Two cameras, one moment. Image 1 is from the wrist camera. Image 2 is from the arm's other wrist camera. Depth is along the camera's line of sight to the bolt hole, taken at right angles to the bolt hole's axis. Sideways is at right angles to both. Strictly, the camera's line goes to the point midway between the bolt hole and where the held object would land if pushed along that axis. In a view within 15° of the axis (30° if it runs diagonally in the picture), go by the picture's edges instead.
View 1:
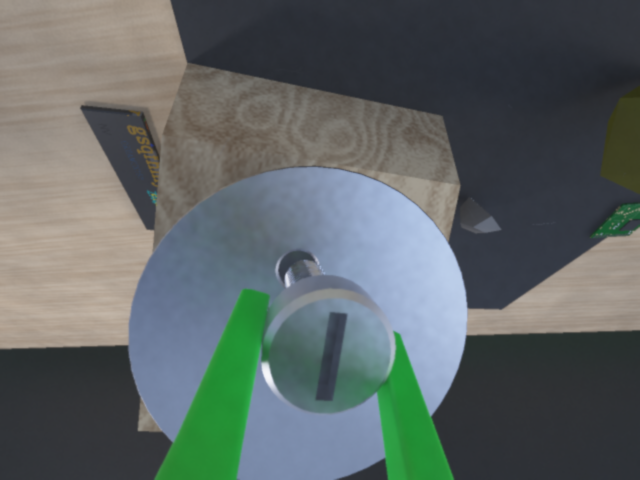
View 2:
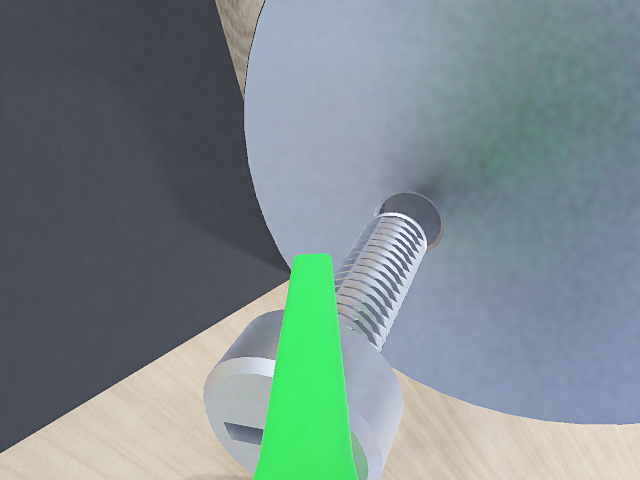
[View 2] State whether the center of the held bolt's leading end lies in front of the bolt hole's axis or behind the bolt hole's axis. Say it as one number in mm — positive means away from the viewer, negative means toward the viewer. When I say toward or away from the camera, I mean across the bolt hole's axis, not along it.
-1.1

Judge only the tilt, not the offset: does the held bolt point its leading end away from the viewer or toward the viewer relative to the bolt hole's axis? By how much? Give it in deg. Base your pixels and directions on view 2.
1° toward
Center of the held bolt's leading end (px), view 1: (304, 279)
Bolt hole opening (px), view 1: (298, 270)
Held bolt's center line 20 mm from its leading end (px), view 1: (312, 302)
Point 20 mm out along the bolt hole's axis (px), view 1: (305, 290)
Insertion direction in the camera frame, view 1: [-0.17, -0.18, 0.97]
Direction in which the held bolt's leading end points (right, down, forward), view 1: [-0.14, -0.17, 0.97]
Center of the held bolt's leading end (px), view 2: (395, 239)
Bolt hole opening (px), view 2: (408, 223)
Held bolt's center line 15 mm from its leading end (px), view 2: (369, 286)
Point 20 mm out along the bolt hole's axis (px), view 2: (376, 278)
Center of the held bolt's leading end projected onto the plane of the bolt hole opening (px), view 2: (408, 218)
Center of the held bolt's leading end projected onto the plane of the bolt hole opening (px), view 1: (301, 271)

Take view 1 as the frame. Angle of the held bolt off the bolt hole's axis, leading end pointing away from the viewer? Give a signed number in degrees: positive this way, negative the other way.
1

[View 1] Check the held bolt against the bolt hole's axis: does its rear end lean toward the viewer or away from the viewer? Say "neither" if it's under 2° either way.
neither
